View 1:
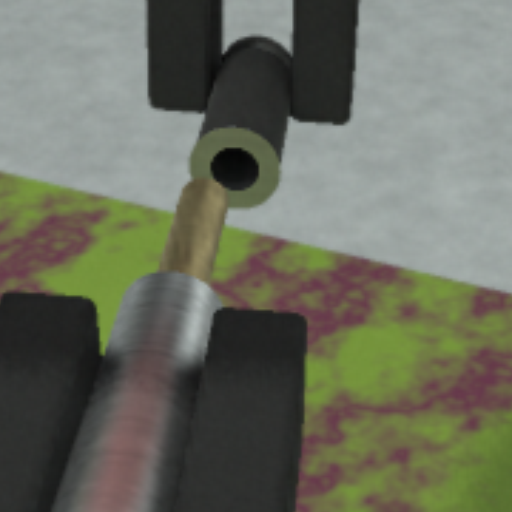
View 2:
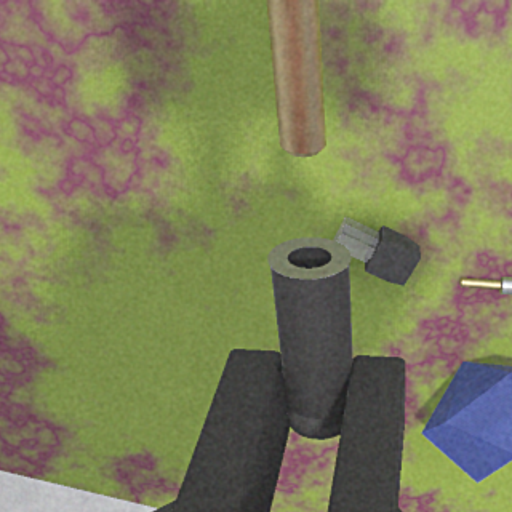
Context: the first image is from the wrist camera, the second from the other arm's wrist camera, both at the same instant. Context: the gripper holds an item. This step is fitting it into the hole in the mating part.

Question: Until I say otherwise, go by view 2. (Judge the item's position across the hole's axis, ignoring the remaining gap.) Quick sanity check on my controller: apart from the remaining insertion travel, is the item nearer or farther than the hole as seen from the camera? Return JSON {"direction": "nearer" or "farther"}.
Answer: {"direction": "nearer"}

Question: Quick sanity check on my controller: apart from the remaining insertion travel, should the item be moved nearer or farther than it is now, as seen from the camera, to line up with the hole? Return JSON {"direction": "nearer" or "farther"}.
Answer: {"direction": "farther"}

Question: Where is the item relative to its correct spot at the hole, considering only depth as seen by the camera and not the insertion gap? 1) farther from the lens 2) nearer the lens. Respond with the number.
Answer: 2
